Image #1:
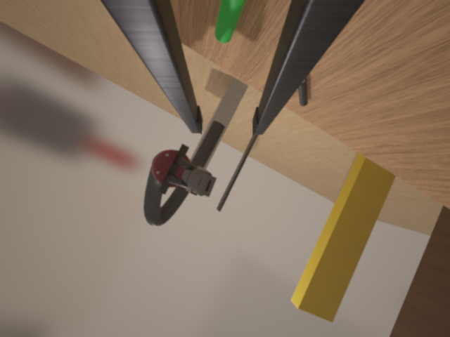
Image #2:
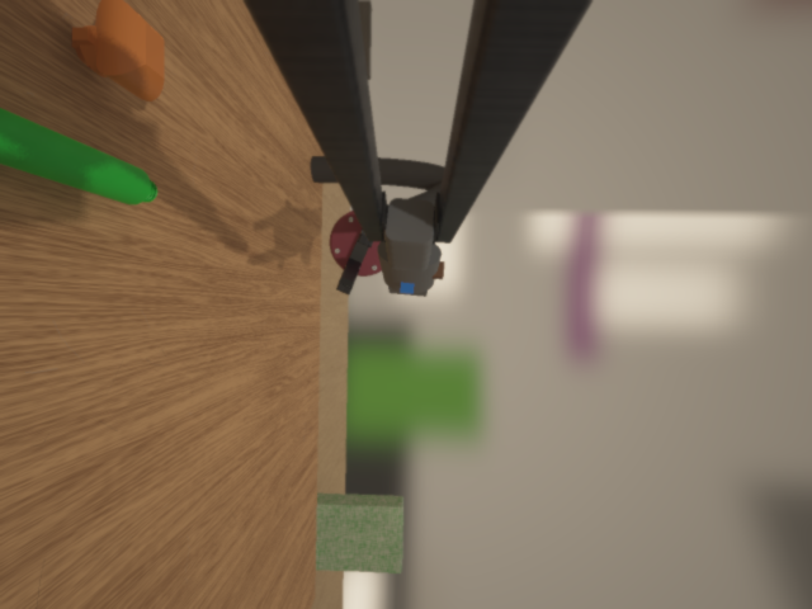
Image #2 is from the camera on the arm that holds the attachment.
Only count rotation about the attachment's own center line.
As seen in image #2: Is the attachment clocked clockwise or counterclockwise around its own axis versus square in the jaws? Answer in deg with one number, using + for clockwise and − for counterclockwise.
4.3
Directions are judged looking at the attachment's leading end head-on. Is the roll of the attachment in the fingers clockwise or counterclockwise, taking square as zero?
counterclockwise
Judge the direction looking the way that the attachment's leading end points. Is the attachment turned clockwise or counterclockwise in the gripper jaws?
clockwise
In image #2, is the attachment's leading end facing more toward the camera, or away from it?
away
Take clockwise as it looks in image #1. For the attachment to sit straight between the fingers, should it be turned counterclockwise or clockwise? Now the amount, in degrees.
4.3° clockwise
